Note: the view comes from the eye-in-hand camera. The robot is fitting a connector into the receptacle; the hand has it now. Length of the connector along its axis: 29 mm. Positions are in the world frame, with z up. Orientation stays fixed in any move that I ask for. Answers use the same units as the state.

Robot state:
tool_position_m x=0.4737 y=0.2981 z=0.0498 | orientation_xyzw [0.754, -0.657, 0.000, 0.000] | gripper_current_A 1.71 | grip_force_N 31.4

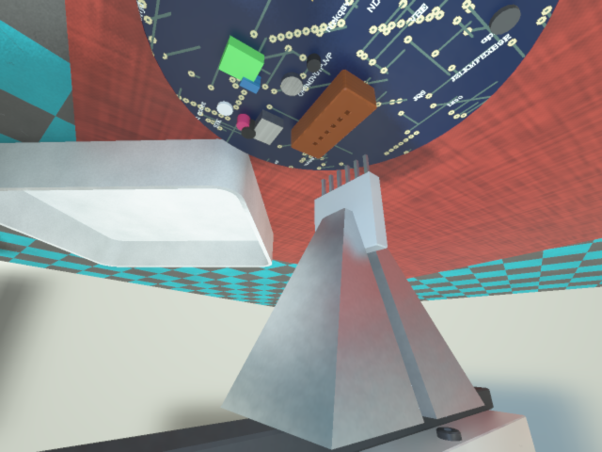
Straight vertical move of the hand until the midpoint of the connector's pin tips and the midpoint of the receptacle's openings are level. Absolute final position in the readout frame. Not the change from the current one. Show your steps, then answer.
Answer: Now at x=0.4737 y=0.2981 z=0.0498
Move by x=0.0000 y=0.0000 z=-0.0164
x: 0.4737 + 0.0000 = 0.4737
y: 0.2981 + 0.0000 = 0.2981
z: 0.0498 - 0.0164 = 0.0334
=> x=0.4737 y=0.2981 z=0.0334

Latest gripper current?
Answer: 1.71 A
